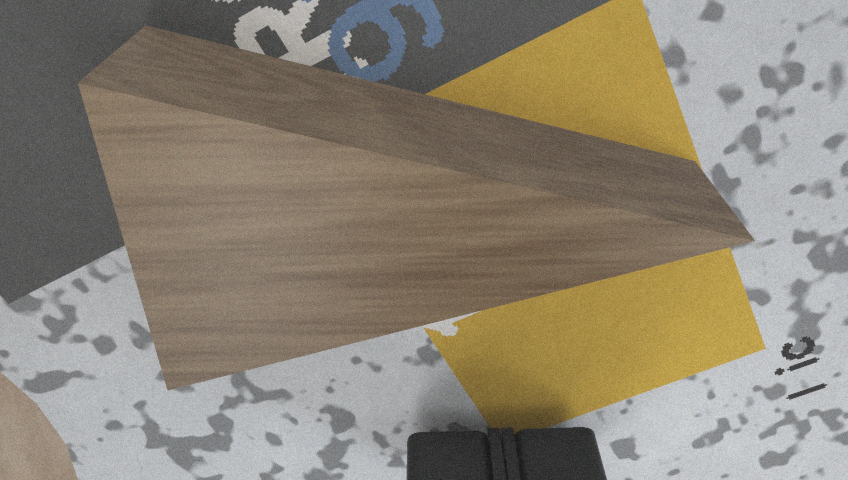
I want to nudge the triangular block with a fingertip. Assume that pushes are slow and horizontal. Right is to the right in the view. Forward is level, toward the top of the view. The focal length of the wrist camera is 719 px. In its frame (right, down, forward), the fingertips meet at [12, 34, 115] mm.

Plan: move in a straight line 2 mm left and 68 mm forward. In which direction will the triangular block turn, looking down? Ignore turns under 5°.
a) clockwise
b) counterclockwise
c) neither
b

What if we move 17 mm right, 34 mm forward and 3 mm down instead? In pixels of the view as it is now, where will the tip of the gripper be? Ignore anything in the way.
[633, 269]
